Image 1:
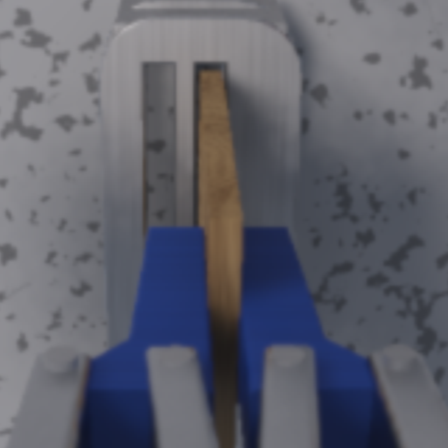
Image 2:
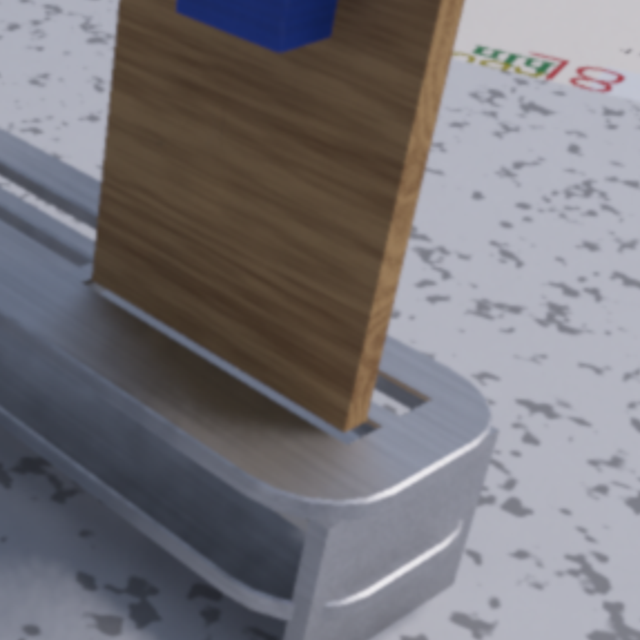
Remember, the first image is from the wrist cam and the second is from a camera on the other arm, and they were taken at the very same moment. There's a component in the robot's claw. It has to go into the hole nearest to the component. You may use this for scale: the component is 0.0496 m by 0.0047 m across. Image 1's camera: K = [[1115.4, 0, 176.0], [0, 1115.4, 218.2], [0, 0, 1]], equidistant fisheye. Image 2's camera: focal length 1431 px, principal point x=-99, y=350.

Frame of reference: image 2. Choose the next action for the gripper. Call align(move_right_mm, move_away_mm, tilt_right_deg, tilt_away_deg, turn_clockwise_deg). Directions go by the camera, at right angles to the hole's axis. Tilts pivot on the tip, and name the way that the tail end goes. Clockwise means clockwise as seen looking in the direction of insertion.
align(0.4, -0.3, 0, 0, 0)
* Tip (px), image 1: x=209, y=179
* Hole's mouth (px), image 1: x=209, y=177
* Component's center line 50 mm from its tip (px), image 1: x=217, y=282
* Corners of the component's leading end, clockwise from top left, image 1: x=199, y=70, x=222, y=70, x=218, y=281, x=198, y=281
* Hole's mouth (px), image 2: x=220, y=349
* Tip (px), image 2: x=218, y=346
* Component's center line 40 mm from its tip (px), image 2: x=259, y=90
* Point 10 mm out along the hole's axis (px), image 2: x=230, y=290
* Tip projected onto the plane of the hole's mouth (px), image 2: x=218, y=347
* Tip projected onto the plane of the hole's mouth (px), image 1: x=209, y=179
